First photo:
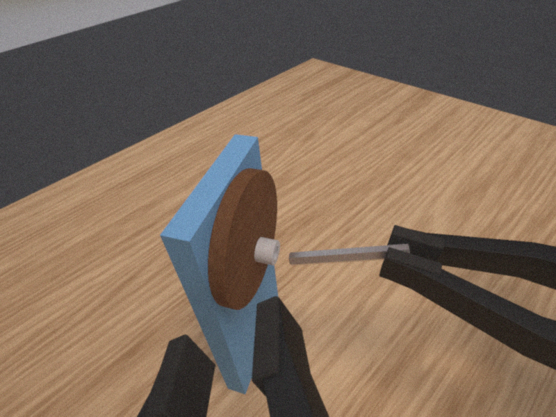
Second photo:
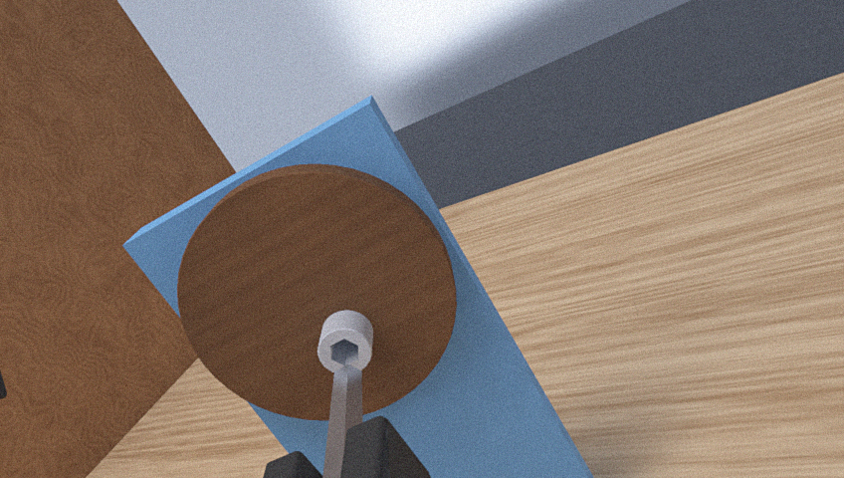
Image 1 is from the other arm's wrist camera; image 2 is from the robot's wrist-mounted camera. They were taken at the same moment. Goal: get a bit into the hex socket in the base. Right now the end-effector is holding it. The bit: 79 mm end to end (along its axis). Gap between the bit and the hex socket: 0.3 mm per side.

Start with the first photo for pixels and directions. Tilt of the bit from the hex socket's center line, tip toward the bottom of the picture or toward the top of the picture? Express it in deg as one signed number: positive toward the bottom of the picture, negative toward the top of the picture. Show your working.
Tip at [290, 259]
50 mm back along its center line: [363, 254]
If it were straight, that would be at [362, 274]
The difference has a component of 19.9 px toward the top of the picture
At about 1.52 px/mm, that's 19.9 / 1.52 = 13.1 mm
Its tail end leans asin(13.1 / 50) = 15° that way, so its tip points toward the bottom of the picture
Final answer: 15

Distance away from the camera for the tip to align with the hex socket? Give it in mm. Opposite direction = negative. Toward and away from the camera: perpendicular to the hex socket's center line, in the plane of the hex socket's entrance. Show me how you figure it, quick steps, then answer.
The first photo: tip at [290, 259], hex socket at [276, 252]
The second photo: tip at [348, 378], hex socket at [344, 352]
Let g be the gap along the axis, d the offset away from the first photo's camera, and s the offset downward in the first photo
s ≈ 2.3 mm
In the first photo it looks 10.6 mm out along the axis: 0.97 g + 0.26 d = 10.6
In the second photo it looks 2.3 mm across the axis (right is positive): 0.97 d - 0.23 s = 2.3
Solving: g = 10.1 mm, d = 2.9 mm
Final answer: -2.9

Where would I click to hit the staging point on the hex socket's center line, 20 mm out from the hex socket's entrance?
[303, 258]

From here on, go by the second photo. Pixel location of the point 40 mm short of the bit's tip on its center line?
[346, 429]

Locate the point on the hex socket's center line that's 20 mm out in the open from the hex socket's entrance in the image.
[339, 387]

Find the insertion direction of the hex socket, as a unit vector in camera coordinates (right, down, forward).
[-0.03, -0.37, 0.93]

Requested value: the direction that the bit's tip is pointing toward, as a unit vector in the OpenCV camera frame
[-0.10, -0.12, 0.99]

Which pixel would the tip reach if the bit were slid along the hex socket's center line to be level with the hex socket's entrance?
[350, 360]

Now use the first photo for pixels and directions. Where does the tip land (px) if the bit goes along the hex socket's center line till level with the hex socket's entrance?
[276, 256]
